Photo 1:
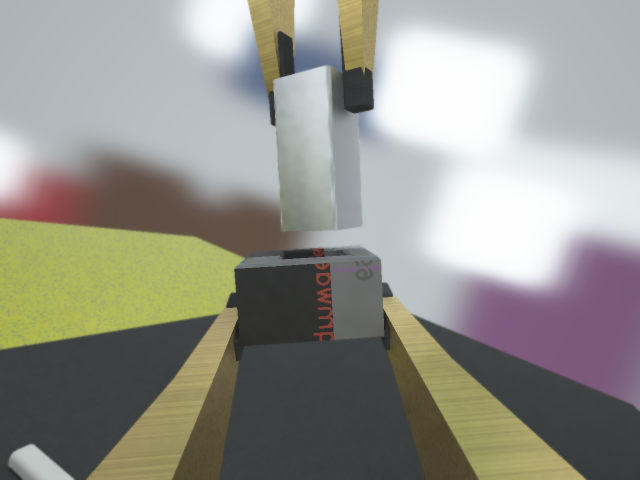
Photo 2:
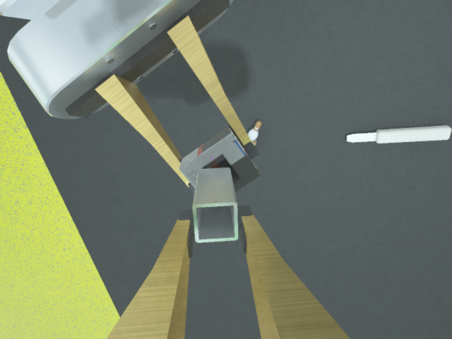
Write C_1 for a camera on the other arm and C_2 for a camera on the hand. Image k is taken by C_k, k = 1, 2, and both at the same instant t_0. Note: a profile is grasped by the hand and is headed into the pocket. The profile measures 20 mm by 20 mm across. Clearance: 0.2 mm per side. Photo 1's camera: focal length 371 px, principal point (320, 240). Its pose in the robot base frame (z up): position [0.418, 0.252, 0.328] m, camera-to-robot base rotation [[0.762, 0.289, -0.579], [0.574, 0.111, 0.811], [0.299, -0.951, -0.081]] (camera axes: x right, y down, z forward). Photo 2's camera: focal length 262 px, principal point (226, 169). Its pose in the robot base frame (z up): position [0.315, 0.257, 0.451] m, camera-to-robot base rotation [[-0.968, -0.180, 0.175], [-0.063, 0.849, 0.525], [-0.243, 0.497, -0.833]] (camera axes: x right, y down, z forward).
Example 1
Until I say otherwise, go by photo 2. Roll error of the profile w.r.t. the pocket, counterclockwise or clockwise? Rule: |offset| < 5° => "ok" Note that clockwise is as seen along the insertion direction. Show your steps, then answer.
Across its tip, its midline runs from (198, 184) to (230, 182)
Matched to the pocket, that would run from (201, 192) to (228, 174)
So it's rolled about 32° clockwise
=> clockwise
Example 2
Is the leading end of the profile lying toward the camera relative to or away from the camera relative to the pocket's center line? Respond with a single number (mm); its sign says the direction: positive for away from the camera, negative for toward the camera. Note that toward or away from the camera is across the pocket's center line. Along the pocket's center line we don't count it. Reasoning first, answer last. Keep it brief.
Photo 2: tip at (214, 183), pocket at (218, 175)
Photo 1: tip at (323, 228), pocket at (313, 253)
Let g be the gap along the axis, d the offset away from photo 2's camera, and s the offset to the right in photo 2
s ≈ -2.8 mm
In photo 2 it looks 4.5 mm out along the axis: 0.36 g + 0.93 d + 0.02 s = 4.5
In photo 1 it looks 7.7 mm out along the axis: 0.99 g + 0.1 d + 0.06 s = 7.7
Solving: g = 7.8 mm, d = 1.9 mm
=> 1.9
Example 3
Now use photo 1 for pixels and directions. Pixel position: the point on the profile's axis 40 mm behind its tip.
(317, 101)
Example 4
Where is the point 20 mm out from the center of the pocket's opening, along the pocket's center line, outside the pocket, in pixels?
(310, 191)
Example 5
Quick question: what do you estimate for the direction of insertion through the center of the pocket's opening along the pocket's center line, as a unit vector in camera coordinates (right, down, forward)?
[0.06, 0.99, 0.08]
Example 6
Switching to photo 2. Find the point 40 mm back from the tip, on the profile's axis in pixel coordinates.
(215, 216)
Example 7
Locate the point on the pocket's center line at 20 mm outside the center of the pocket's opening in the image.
(219, 188)
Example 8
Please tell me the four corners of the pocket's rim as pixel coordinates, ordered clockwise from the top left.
(196, 172), (222, 154), (240, 178), (214, 195)
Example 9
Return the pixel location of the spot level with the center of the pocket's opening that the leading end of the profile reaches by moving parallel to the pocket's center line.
(214, 178)
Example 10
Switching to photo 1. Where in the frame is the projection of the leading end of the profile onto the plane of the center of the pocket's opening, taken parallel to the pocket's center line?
(324, 252)
